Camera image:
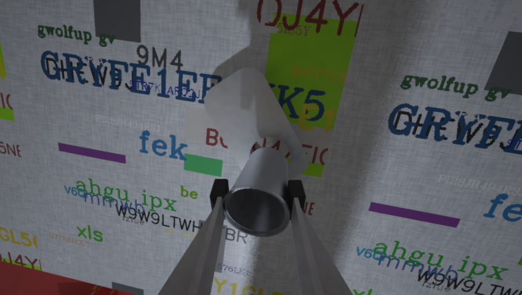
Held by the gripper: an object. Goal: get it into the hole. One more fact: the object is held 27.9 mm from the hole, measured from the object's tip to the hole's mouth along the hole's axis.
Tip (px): x=268, y=164
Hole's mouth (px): x=269, y=157
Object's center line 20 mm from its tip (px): x=263, y=180
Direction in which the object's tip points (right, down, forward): [0.19, -0.49, 0.85]
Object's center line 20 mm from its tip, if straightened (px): x=265, y=174
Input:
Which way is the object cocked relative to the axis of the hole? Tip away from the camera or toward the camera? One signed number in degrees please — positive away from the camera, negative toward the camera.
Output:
-16.3
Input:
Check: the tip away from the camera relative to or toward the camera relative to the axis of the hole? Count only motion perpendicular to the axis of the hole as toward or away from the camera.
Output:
Toward
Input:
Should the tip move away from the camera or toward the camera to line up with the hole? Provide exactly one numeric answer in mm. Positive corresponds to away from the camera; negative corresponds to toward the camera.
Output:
2.8
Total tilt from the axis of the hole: 16.3°
